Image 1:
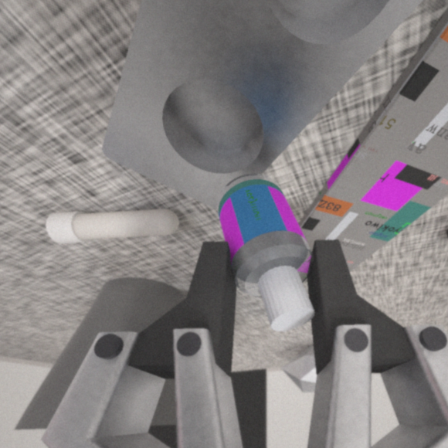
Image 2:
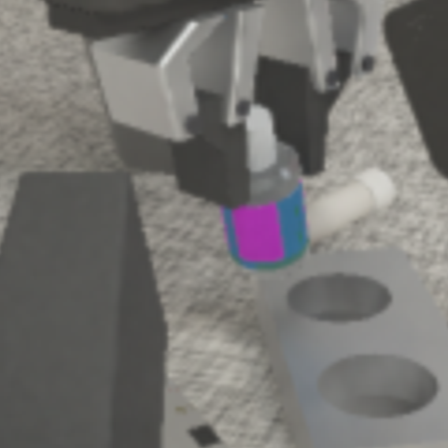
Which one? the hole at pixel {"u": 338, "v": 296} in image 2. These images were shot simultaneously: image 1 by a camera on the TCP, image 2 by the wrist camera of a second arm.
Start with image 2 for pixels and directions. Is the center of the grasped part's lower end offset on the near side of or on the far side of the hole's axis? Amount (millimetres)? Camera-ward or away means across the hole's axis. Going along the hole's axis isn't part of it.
Far side, 4 mm
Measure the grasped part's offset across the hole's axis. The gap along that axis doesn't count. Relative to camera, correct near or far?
Near
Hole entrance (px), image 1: (214, 133)
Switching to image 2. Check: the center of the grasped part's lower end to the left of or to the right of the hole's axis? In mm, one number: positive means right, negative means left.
-18
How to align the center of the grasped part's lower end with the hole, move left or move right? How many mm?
Right, 18 mm
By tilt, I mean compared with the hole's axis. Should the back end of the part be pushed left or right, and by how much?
Right, 5°
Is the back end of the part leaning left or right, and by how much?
Left, 5°
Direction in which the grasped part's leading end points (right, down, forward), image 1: [-0.29, -0.78, 0.56]
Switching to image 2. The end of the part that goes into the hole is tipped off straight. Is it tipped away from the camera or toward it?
away
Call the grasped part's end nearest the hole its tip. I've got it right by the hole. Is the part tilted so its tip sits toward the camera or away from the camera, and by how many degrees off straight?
Tip away from the camera, 16°
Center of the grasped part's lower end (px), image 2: (270, 257)
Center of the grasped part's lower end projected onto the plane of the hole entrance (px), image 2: (271, 290)
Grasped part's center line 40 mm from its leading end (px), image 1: (286, 302)
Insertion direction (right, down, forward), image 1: [-0.03, -0.87, 0.49]
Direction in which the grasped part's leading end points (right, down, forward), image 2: [0.08, 0.72, 0.69]
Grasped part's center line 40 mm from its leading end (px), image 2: (251, 134)
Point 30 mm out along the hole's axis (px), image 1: (203, 212)
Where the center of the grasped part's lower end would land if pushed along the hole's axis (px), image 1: (249, 178)
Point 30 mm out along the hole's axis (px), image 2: (339, 193)
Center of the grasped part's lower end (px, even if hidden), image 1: (249, 199)
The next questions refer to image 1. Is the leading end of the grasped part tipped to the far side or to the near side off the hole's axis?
Far side
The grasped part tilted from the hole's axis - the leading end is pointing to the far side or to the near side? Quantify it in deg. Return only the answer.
Far side, 9°
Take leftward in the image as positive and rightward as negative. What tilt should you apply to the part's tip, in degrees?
-14°
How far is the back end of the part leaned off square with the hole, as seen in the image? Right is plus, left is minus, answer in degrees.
14°
